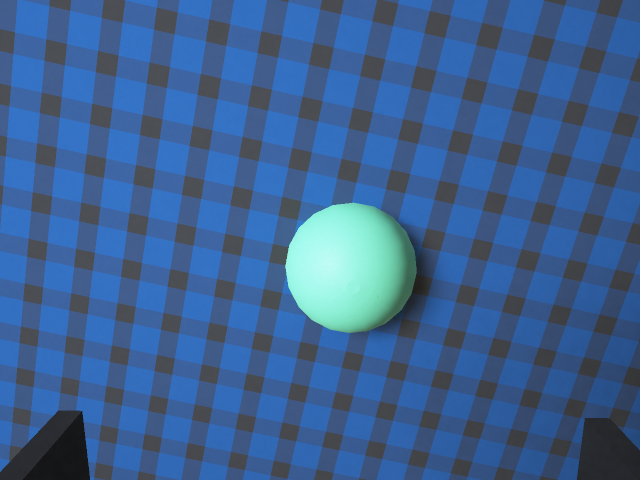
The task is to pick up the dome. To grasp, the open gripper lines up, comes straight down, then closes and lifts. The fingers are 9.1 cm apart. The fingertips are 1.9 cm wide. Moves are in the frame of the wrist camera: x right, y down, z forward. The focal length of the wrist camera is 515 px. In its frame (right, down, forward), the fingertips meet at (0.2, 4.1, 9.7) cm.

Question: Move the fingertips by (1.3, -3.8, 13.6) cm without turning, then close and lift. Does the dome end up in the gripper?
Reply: No
